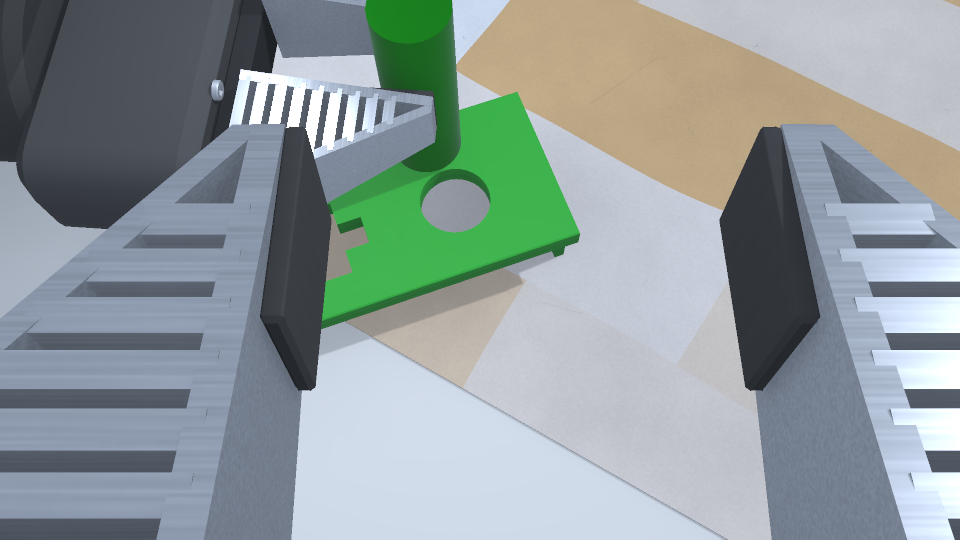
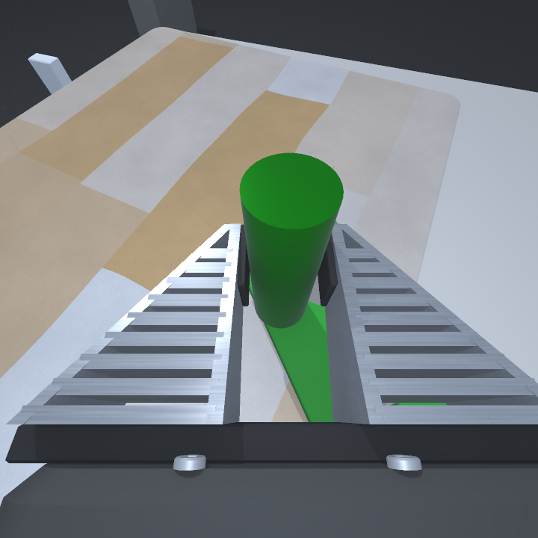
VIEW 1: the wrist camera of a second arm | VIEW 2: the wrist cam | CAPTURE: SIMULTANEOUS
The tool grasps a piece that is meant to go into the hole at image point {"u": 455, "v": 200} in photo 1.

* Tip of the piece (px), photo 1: [426, 141]
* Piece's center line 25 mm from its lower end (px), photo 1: [420, 95]
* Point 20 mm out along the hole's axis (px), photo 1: [452, 167]
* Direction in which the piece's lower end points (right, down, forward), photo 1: [0.01, 0.37, 0.93]
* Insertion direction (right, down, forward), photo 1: [0.01, 0.37, 0.93]
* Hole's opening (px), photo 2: [322, 282]
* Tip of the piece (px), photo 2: [280, 303]
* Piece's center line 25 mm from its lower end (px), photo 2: [283, 273]
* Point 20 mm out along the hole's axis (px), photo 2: [332, 257]
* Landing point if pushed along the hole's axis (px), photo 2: [280, 304]
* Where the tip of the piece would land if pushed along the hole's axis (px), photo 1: [427, 144]

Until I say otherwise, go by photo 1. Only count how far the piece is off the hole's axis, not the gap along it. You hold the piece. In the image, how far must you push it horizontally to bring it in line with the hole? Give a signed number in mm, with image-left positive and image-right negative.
-6.4 mm

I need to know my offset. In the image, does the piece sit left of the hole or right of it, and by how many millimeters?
Left of it, 6.4 mm

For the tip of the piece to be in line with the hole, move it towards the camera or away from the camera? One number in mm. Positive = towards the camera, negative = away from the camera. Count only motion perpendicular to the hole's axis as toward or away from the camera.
19.5

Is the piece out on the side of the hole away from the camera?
Yes

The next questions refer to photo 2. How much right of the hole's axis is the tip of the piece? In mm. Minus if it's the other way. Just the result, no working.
-14.3

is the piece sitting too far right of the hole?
no
